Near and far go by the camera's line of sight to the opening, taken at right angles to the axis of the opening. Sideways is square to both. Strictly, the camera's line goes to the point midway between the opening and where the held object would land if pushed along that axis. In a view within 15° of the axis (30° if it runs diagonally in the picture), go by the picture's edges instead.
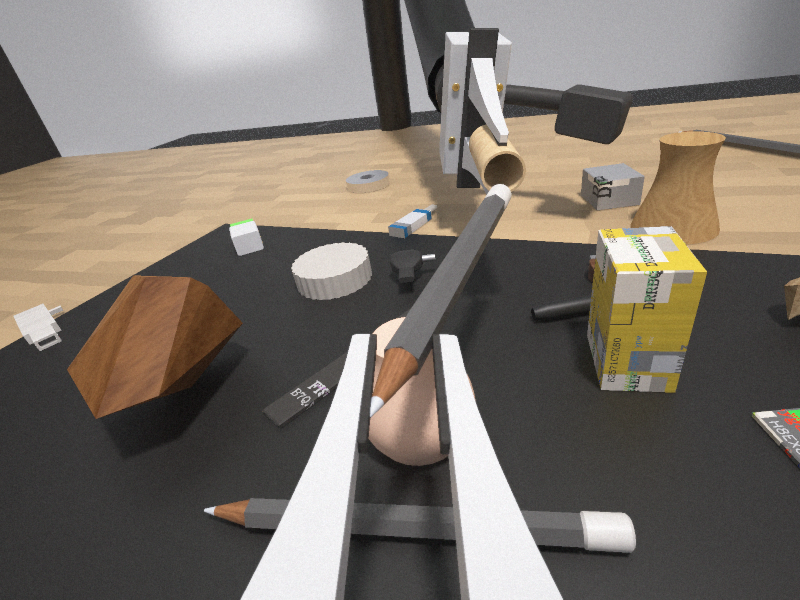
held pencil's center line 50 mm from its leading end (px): (475, 237)
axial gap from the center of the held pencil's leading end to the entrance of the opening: 3.7 mm
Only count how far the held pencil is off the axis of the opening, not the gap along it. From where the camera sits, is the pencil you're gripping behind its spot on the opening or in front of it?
Behind
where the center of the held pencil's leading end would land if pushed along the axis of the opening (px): (499, 191)
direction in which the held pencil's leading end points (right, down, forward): [0.37, -0.52, 0.77]
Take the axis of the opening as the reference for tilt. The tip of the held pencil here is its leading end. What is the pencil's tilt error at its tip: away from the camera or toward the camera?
The tip is off by 12.2° away from the camera.
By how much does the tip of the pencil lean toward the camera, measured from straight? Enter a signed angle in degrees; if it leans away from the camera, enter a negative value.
-12.2°
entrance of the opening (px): (503, 173)
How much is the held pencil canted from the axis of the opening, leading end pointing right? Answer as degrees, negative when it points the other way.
17.6
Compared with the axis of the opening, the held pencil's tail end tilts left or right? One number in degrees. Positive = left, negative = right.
17.6
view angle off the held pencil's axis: 21.8°
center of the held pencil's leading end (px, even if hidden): (500, 194)
